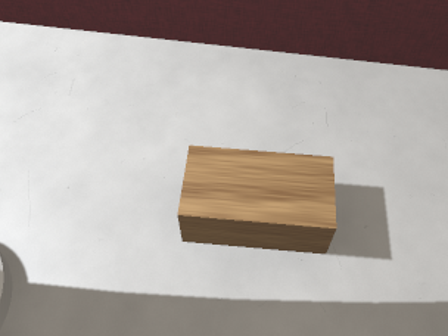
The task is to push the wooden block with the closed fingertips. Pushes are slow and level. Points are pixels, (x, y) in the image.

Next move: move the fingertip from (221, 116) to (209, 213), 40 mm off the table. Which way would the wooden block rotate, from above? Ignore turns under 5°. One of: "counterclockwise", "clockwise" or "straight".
counterclockwise
